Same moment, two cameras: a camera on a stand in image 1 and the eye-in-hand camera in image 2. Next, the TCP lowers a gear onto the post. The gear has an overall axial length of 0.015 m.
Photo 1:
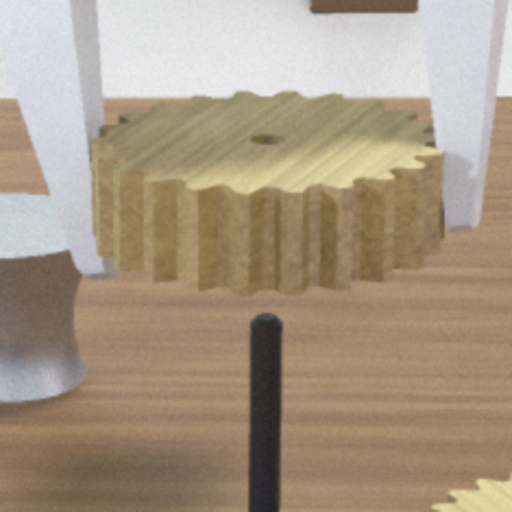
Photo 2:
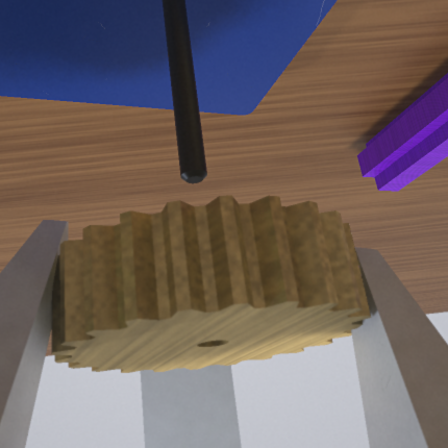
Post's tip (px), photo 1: (266, 316)
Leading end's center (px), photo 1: (266, 237)
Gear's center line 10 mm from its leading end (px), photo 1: (267, 174)
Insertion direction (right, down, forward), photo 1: [0.05, 0.92, 0.39]
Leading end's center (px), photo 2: (202, 254)
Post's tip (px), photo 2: (194, 180)
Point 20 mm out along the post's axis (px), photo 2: (206, 286)
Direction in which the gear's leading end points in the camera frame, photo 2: [-0.11, -0.87, 0.47]
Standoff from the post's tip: 13.6 mm
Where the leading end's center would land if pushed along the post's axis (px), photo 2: (194, 185)
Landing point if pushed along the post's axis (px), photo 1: (266, 322)
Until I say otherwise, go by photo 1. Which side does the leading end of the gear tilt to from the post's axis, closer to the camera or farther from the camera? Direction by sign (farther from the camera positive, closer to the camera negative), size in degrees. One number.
0
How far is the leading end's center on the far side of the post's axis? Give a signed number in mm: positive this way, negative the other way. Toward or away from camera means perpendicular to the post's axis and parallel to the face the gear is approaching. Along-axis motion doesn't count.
-2.6
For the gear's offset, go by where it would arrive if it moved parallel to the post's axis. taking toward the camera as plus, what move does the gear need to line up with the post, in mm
-2.6 mm
